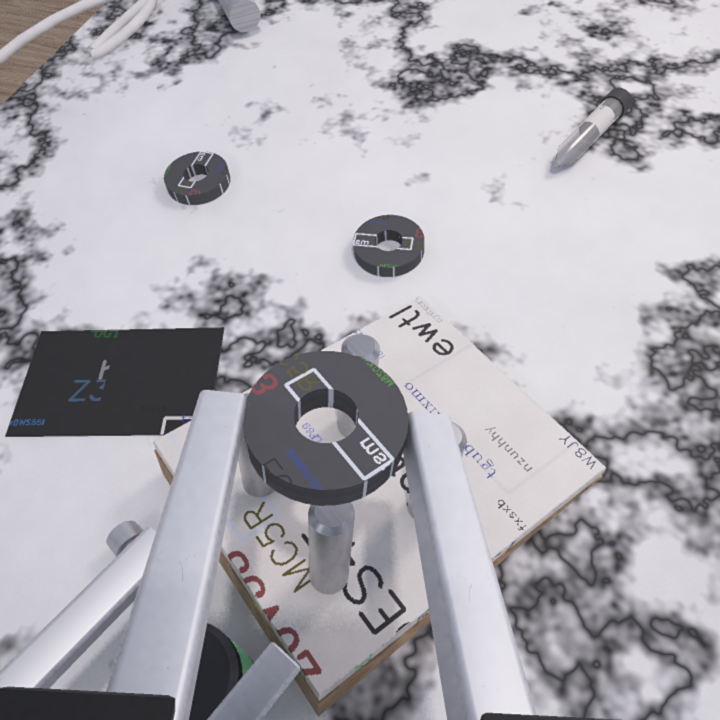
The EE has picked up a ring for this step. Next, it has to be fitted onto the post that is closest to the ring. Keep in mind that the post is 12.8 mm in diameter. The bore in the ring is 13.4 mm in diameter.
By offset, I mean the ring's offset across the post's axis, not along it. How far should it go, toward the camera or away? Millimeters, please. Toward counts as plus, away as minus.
-2.7 mm

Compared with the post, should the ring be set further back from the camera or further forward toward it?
Further back

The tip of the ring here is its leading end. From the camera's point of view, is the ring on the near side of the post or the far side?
The near side.

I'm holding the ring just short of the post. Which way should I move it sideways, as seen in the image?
Right.

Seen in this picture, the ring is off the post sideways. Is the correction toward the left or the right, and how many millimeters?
Toward the right, 2.0 mm

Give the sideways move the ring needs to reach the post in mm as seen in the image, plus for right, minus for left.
+2.0 mm
